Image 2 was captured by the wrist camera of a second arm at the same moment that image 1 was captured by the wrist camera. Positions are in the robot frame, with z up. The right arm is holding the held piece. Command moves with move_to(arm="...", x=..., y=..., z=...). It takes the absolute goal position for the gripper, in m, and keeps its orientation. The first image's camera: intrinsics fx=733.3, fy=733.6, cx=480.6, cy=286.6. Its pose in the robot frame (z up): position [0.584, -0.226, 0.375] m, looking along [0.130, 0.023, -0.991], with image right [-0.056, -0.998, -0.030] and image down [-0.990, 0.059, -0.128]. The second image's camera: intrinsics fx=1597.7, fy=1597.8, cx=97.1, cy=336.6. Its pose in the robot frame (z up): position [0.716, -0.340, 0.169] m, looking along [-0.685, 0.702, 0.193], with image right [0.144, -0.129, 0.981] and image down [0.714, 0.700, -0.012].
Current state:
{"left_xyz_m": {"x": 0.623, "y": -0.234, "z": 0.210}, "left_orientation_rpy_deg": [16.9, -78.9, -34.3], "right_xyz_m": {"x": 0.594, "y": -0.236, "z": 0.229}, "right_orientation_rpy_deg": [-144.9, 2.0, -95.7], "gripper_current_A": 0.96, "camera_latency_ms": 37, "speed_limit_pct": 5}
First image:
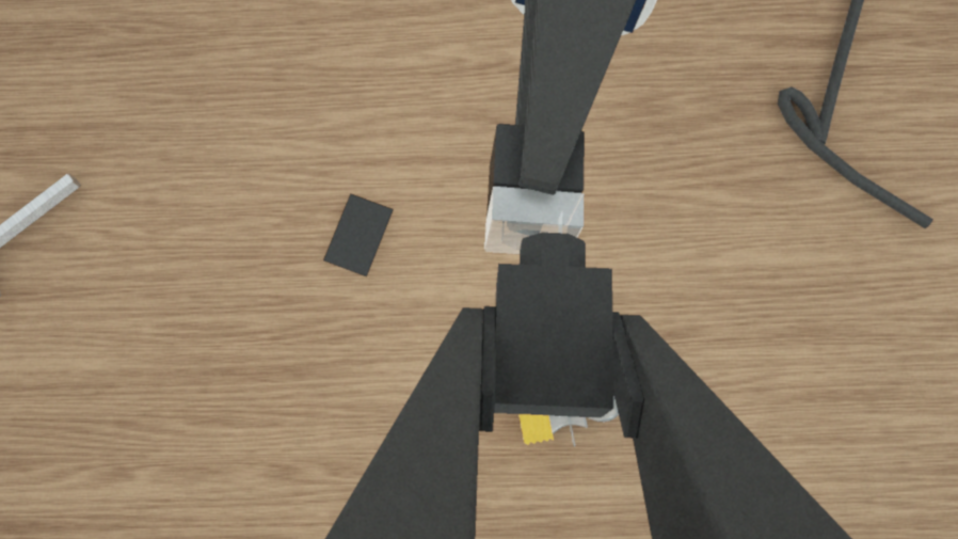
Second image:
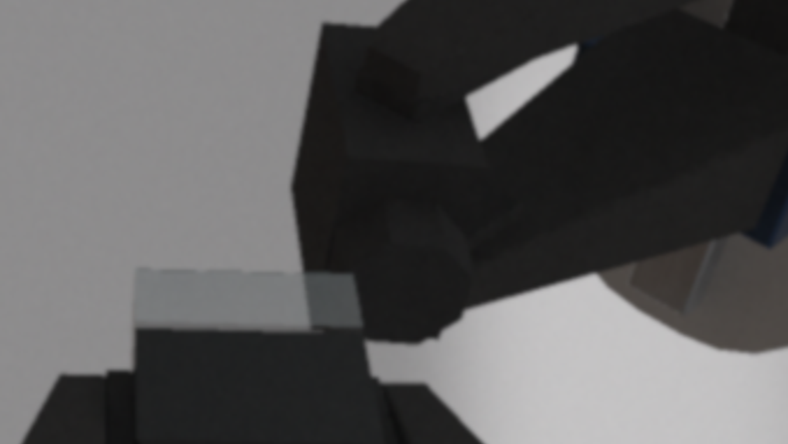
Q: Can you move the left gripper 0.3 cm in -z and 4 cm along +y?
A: move_to(arm="left", x=0.623, y=-0.194, z=0.207)
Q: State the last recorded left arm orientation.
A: [16.9, -78.9, -34.3]
